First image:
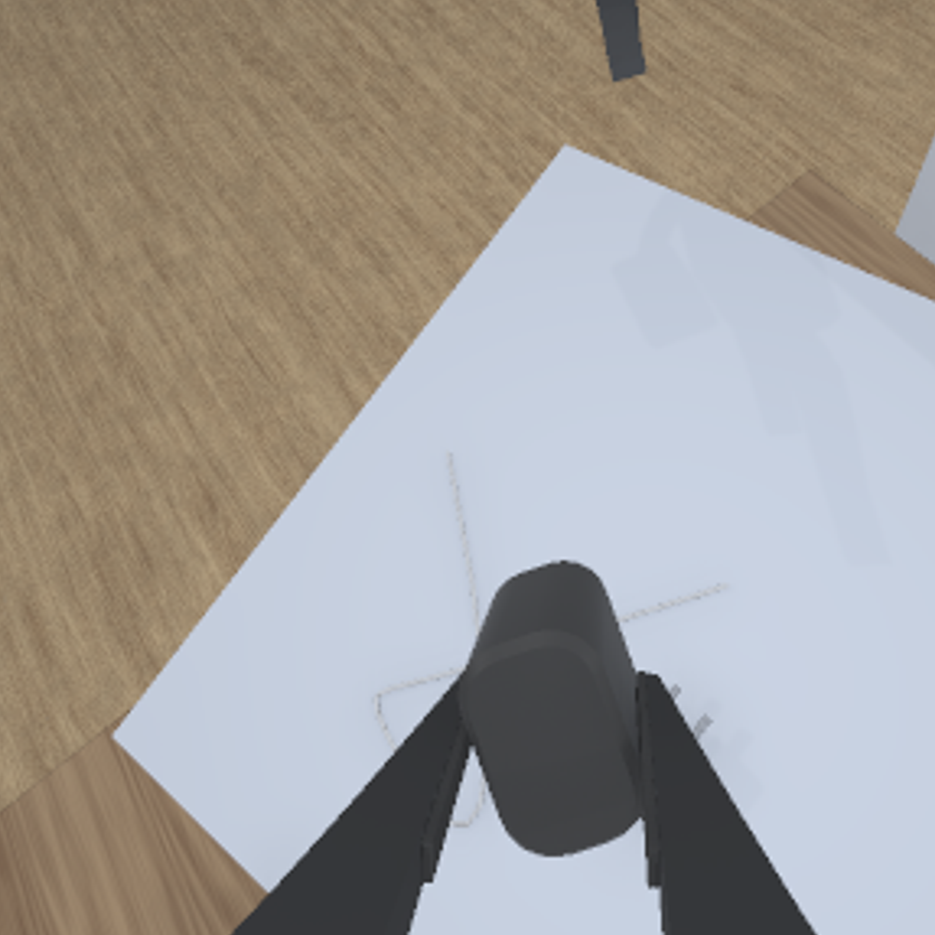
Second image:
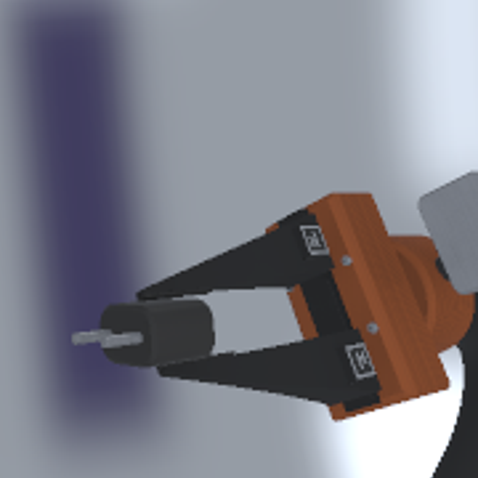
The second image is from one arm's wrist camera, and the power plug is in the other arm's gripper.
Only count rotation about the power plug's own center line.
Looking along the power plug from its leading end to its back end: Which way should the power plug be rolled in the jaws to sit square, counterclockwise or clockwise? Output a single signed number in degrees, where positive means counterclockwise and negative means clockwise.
20

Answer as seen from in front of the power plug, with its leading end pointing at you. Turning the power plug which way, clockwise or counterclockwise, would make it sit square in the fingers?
counterclockwise
